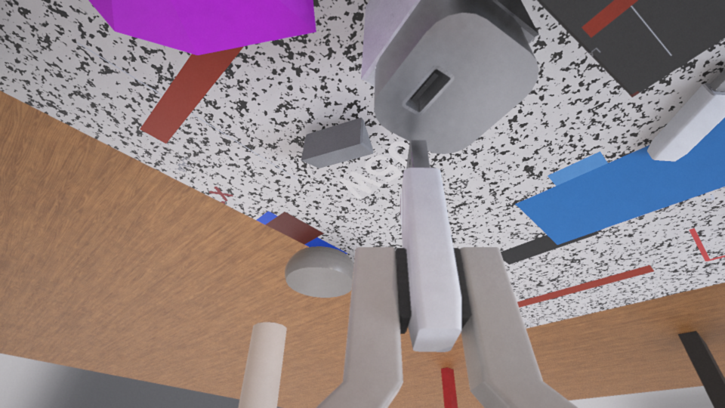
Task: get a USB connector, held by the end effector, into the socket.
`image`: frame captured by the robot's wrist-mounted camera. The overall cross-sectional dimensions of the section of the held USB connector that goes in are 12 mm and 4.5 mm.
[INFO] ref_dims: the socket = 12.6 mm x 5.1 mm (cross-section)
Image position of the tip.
(415, 155)

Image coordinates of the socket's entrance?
(427, 91)

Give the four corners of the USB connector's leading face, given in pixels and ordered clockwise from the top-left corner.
(409, 139), (426, 139), (421, 170), (405, 170)

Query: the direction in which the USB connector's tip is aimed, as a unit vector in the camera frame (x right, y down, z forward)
[0.02, -0.77, 0.64]

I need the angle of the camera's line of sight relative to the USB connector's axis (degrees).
43

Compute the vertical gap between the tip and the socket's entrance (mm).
5.8

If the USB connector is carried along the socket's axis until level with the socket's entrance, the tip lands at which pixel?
(414, 141)

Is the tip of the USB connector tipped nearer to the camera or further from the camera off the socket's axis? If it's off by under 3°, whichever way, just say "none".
none

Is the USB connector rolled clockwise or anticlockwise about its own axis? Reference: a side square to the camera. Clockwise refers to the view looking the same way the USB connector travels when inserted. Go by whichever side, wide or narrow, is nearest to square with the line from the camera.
clockwise

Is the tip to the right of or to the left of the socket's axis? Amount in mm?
4.7 mm left

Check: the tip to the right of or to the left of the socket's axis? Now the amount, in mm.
4.7 mm left

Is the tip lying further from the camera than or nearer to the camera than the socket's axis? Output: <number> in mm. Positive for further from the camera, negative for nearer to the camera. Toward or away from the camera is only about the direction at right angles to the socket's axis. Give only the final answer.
16.6

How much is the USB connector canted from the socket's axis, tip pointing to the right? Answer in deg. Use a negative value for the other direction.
-1

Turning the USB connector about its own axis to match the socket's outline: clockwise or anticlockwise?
clockwise

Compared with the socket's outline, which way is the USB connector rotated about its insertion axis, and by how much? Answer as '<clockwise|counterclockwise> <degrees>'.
counterclockwise 32
